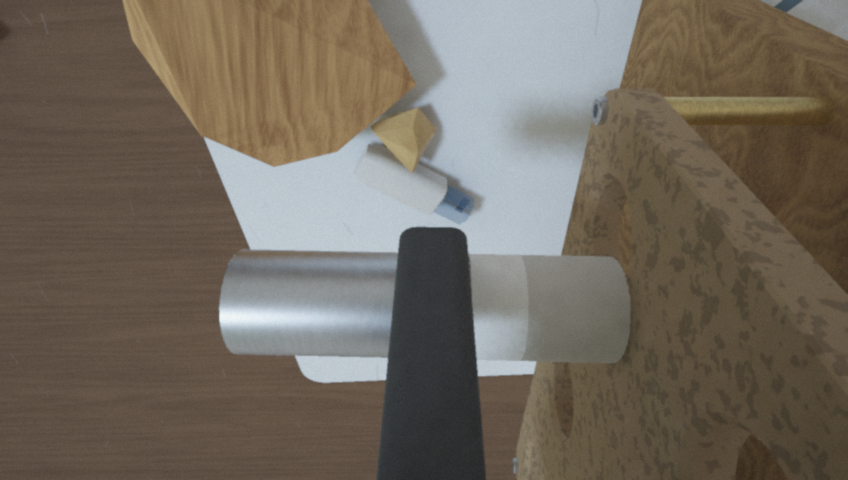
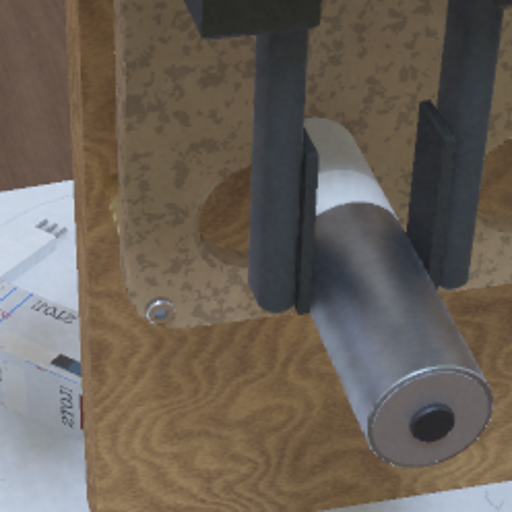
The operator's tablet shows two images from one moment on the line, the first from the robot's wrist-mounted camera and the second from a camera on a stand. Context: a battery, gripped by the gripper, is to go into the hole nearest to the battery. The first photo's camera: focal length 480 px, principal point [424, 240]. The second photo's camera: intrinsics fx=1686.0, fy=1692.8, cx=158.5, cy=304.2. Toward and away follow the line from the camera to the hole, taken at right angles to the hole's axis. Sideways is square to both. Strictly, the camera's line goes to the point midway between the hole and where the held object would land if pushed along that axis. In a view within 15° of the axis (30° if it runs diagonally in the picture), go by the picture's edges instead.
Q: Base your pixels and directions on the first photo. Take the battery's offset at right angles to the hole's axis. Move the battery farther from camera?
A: Yes
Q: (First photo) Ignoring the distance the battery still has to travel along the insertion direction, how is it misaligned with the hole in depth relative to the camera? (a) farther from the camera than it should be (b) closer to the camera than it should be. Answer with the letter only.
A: b
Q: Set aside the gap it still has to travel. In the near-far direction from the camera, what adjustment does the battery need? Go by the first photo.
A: Move it farther from the camera.
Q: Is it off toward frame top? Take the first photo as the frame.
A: No
